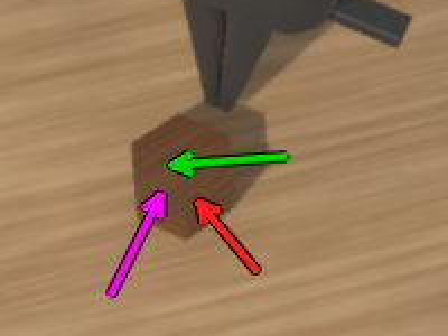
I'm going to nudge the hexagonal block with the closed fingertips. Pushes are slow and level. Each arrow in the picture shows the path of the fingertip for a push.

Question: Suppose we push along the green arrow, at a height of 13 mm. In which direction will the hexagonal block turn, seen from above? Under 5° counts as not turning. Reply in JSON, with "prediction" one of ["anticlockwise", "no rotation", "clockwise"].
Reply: {"prediction": "anticlockwise"}
